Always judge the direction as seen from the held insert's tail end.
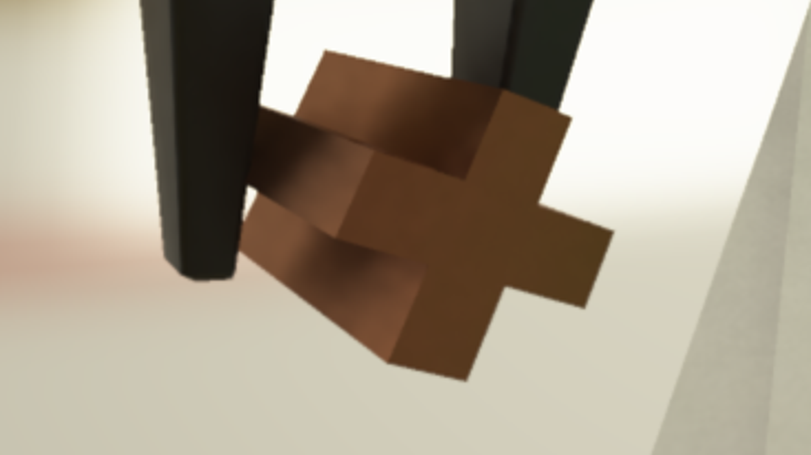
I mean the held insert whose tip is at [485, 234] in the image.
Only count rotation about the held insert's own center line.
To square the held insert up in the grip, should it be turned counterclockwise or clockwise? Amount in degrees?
clockwise, 19 deg
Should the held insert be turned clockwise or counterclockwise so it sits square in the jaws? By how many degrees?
clockwise, 19 deg
